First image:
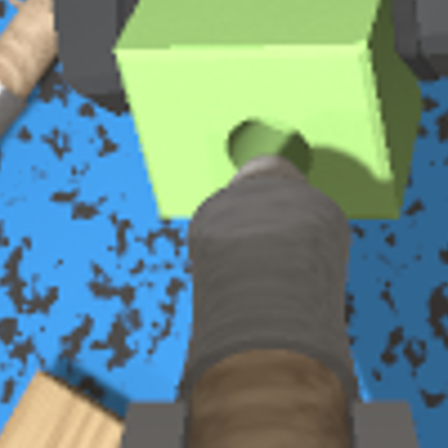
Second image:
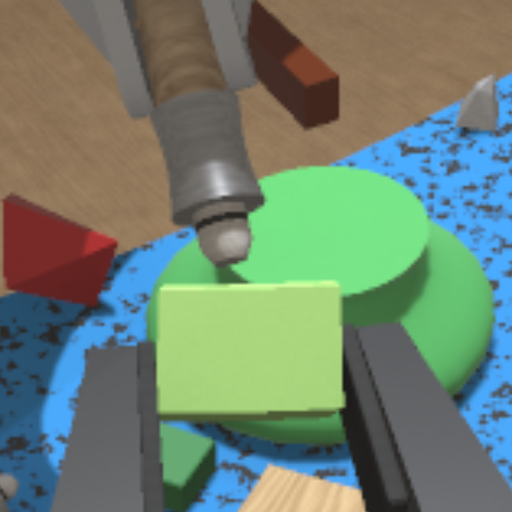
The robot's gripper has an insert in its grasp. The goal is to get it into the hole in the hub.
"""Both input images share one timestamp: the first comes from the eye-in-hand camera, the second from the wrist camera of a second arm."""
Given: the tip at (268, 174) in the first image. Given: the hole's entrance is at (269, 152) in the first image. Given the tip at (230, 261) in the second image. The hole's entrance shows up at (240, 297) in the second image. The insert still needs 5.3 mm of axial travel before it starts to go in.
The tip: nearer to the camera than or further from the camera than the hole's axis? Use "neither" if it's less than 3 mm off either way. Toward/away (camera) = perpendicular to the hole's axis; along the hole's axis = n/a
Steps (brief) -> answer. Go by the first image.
The first image: tip at (268, 174), hole at (269, 152)
The second image: tip at (230, 261), hole at (240, 297)
Let g be the gap along the axis, d the offset away from the first image's camera, and s the offset to the right in the first image
s ≈ 0.6 mm
In the first image it looks 1.9 mm out along the axis: 0.67 g + 0.75 d = 1.9
In the second image it looks 5.5 mm out along the axis: 0.99 g - 0.16 d - 0.07 s = 5.5
Solving: g = 5.2 mm, d = -2.2 mm
So: neither
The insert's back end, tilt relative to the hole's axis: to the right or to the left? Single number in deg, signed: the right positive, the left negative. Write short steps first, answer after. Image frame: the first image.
Tip at (268, 174)
20 mm back along its center line: (268, 345)
If it were straight, that would be at (214, 339)
The difference has a component of 53.5 px to the right
At about 12.66 px/mm, that's 53.5 / 12.66 = 4.2 mm
Its back end leans asin(4.2 / 20) = 12° that way, so its tip points to the left
So: 12
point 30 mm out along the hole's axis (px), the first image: (185, 401)
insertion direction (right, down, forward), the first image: [0.22, -0.48, 0.85]
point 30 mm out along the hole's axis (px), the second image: (239, 111)
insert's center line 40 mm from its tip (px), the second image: (176, 31)
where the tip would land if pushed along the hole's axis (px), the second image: (230, 295)
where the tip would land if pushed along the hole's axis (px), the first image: (281, 137)
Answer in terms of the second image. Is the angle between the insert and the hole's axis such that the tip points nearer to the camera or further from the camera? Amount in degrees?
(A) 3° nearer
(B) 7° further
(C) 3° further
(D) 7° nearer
A
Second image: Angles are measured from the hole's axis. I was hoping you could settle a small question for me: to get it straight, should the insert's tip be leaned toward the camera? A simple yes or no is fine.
No
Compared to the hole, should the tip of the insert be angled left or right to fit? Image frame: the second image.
Left.
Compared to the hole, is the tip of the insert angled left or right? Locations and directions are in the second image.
Right.
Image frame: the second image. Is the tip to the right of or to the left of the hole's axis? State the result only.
left
